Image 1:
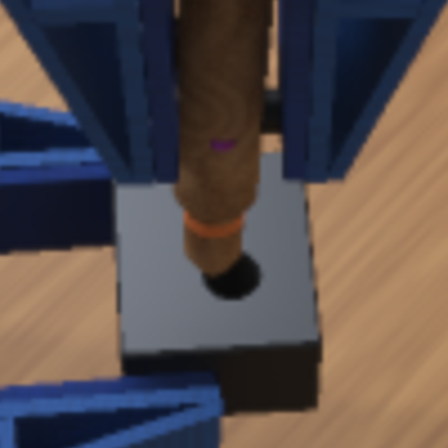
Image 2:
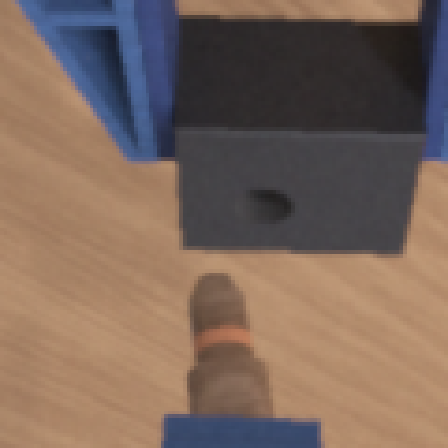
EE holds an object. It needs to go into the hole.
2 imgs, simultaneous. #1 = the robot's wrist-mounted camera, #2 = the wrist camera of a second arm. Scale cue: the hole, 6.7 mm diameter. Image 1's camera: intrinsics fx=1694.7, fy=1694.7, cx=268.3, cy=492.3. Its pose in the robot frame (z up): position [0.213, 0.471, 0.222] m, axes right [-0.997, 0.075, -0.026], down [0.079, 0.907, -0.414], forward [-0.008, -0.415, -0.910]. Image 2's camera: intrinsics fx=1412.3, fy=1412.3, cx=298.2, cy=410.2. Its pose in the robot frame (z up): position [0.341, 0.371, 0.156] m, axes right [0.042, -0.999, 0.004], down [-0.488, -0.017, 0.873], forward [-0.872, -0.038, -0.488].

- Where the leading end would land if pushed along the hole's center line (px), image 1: (213, 316)
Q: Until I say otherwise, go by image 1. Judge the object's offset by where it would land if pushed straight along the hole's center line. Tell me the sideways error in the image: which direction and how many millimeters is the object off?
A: Left, 2.2 mm
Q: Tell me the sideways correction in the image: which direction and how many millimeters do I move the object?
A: Right, 2.2 mm
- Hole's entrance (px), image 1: (231, 275)
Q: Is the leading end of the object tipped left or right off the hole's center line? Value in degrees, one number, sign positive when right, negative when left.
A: -4
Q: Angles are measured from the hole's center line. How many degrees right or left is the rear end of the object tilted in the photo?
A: 4° right.
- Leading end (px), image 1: (211, 261)
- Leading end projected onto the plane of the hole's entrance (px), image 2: (216, 193)
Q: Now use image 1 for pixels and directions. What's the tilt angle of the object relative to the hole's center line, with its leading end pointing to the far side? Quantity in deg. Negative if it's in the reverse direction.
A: -8
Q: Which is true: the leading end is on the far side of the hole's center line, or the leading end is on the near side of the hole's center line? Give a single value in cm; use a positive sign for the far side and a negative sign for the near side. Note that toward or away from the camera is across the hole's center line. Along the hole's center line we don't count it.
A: -0.53
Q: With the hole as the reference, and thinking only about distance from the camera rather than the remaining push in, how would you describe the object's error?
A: Closer to the camera than the target
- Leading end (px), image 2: (213, 280)
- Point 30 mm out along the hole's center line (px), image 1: (227, 109)
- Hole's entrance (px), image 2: (263, 207)
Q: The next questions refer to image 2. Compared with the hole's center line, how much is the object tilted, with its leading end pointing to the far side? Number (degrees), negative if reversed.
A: -4
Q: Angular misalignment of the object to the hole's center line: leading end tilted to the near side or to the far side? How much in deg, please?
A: Near side, 4°
